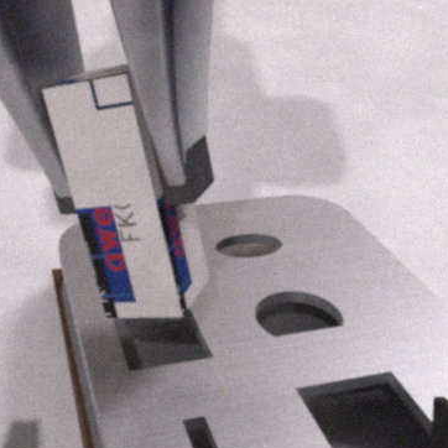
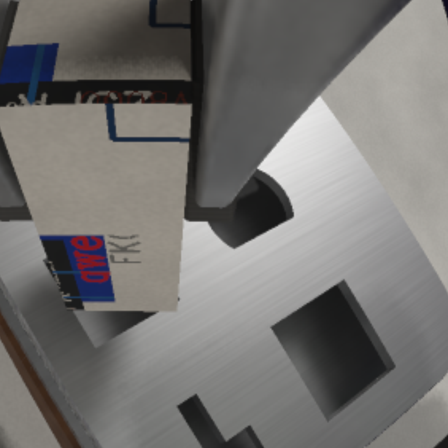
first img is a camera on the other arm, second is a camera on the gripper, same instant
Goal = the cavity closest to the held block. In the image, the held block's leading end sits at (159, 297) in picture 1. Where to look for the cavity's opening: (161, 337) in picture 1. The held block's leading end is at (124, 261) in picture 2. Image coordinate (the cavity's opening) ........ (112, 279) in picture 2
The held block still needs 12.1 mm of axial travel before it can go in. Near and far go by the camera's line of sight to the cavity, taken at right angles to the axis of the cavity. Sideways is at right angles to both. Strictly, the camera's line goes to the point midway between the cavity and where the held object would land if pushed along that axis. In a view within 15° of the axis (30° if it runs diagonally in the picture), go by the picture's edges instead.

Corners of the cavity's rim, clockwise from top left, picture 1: (112, 319), (189, 307), (213, 357), (129, 371)
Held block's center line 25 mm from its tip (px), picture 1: (134, 195)
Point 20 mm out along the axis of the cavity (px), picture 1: (161, 267)
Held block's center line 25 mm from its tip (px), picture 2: (114, 180)
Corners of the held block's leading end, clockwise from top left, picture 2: (75, 215), (177, 216), (177, 312), (67, 310)
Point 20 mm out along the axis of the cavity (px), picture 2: (136, 240)
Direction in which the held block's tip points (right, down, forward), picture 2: [-0.01, 0.30, 0.95]
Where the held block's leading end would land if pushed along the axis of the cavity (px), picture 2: (110, 283)
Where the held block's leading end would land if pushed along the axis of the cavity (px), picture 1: (159, 339)

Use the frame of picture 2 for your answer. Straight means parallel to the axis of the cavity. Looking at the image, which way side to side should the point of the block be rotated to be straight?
Left

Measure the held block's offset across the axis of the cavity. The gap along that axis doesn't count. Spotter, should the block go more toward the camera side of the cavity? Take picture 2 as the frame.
No

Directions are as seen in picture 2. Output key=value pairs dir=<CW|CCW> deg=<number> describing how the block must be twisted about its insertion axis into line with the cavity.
dir=CCW deg=35

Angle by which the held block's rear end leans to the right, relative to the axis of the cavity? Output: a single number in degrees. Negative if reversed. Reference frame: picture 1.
-13

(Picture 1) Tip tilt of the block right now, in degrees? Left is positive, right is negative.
-13°
